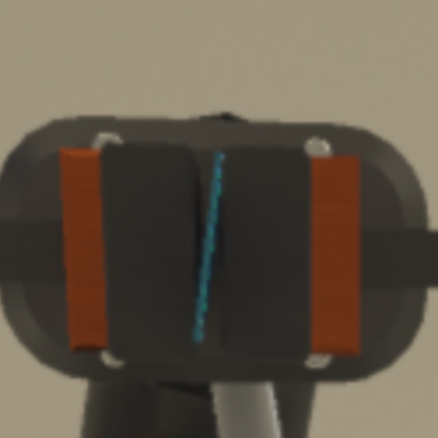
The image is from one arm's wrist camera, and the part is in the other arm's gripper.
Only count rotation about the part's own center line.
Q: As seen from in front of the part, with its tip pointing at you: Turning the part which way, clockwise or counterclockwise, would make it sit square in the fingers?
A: Counterclockwise
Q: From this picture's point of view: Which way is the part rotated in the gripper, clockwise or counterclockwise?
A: Clockwise
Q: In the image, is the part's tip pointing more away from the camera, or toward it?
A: Toward
